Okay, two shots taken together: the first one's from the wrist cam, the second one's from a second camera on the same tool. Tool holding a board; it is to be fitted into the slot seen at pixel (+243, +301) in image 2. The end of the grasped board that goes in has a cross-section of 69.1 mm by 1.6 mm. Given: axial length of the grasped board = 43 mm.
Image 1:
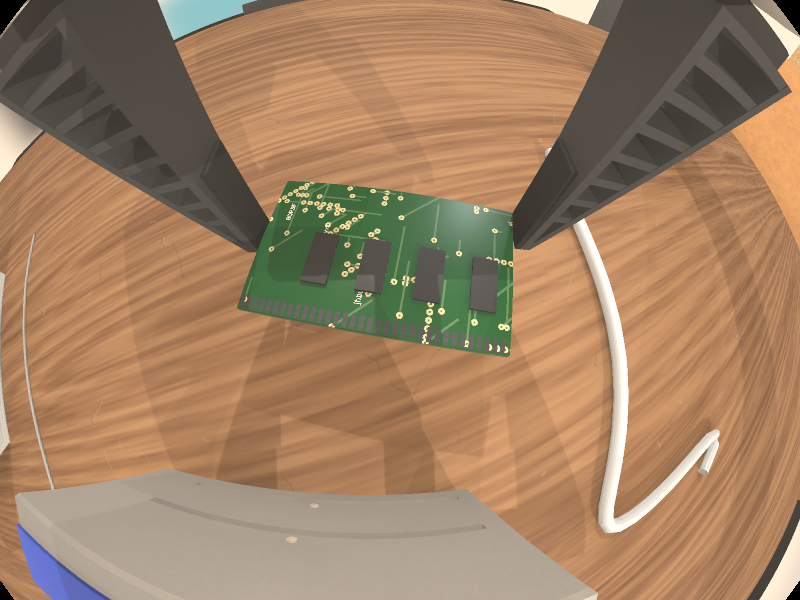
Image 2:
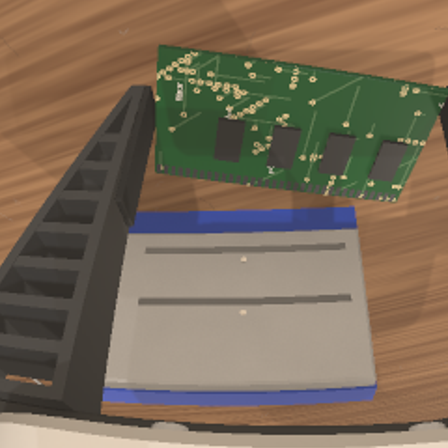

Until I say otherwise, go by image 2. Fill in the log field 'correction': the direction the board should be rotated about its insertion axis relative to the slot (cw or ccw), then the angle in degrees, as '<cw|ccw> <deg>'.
ccw 2

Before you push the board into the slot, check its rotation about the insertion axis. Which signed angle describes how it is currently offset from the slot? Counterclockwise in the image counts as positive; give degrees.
-2°

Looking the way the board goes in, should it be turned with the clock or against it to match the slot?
Against it

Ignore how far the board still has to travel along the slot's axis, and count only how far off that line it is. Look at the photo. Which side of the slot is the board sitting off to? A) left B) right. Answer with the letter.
B

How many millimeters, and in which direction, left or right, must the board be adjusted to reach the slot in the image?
14 mm, left

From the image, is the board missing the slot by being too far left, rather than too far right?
No

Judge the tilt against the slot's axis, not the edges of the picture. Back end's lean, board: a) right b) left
a

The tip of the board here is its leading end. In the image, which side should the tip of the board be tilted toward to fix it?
Right

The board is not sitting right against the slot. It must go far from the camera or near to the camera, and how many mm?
Near to the camera, by 12 mm.

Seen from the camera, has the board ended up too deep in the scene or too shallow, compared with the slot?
Too deep
